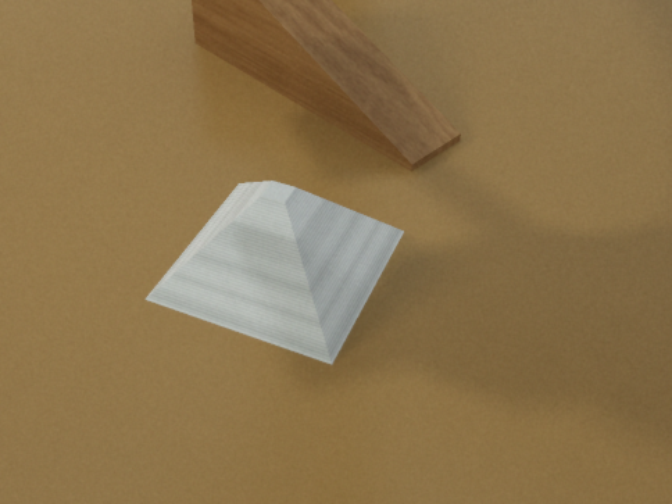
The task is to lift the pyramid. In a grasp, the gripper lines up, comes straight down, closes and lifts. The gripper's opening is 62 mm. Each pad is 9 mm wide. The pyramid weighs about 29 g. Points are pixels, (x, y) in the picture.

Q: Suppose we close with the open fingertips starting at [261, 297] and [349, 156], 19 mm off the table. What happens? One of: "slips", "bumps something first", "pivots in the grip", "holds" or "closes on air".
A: slips
